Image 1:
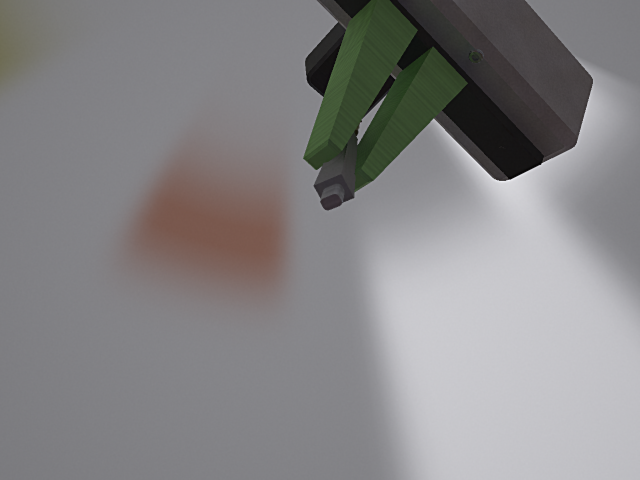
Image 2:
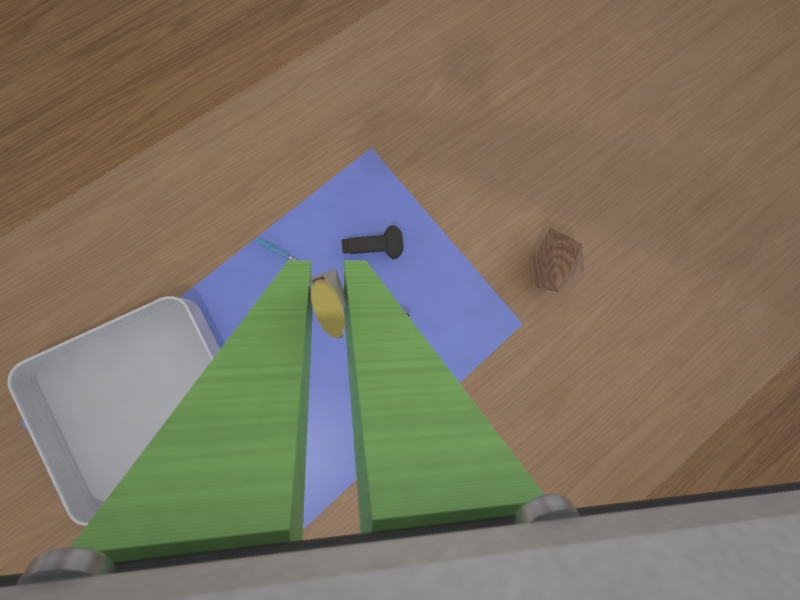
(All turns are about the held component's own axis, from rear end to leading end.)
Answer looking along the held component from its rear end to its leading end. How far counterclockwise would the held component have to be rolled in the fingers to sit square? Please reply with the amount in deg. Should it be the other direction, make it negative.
-19

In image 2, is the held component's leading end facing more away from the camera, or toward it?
away
